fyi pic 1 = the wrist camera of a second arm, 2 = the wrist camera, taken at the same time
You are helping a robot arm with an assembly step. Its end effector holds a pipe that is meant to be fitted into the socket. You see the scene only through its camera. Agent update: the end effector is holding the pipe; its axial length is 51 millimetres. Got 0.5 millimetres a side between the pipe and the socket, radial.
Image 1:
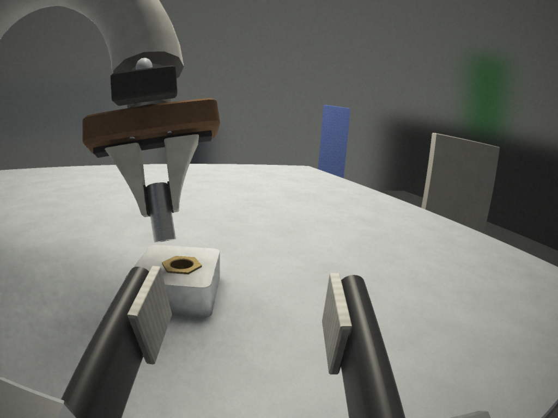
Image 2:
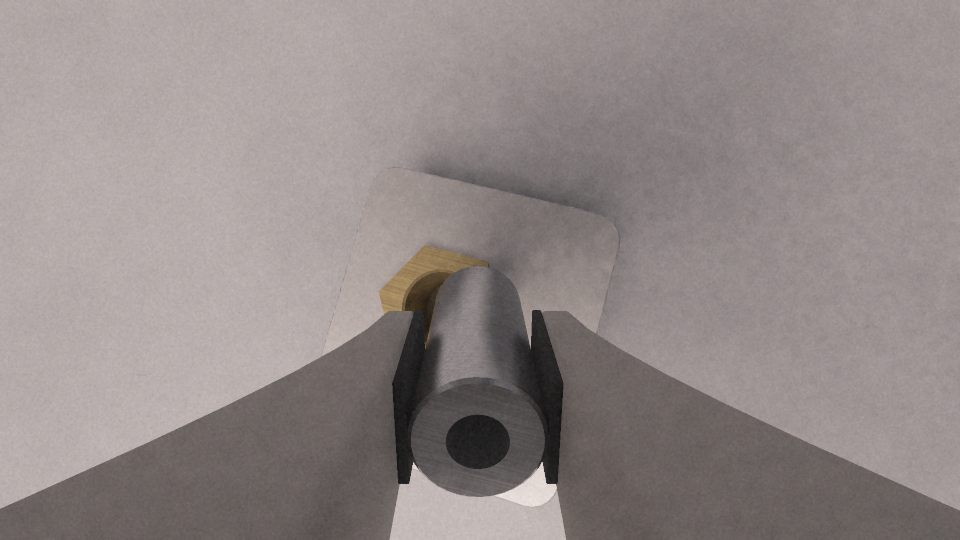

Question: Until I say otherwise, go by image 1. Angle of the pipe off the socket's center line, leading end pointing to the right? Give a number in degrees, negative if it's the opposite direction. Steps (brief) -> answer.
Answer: Leading end at (165, 240)
50 mm back along its center line: (157, 185)
If it were straight, that would be at (163, 184)
The difference has a component of 7.3 px to the left
At about 1.12 px/mm, that's 7.3 / 1.12 = 6.5 mm
Its tail end leans asin(6.5 / 50) = 7° that way, so its leading end points to the right
Answer: +7
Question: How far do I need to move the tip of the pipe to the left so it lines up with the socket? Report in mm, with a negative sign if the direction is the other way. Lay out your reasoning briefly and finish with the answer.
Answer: Leading end at (165, 240), socket at (181, 263)
Gap along the axis ≈ 22.9 mm
Pushed straight in, it lands at (166, 264)
Its miss has a component of 15.2 px to the left
Scale that way ≈ 1.08 px/mm
Offset = 15.2 / 1.08 = 14.1 mm
Answer: -14.1
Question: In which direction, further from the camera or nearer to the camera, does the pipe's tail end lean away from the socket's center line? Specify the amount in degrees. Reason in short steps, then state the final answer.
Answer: If it were straight, the pipe would be seen about 69° from end-on
It's seen about 93° from end-on
Its tail end leans 93 - 69 = 24° further from the camera, so its leading end points nearer to the camera
Answer: further, 24 degrees
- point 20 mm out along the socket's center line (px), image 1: (180, 243)
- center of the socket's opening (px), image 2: (440, 308)
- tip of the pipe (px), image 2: (477, 306)
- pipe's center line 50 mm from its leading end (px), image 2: (477, 439)
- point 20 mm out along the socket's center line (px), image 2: (422, 306)
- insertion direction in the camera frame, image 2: [0.14, 0.11, 0.98]
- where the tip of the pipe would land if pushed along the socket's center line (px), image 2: (489, 309)
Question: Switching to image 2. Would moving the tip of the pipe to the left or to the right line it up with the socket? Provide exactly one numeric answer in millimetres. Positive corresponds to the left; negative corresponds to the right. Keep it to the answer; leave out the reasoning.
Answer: +14.0
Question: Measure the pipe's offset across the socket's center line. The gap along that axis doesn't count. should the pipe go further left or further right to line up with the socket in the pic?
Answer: further left
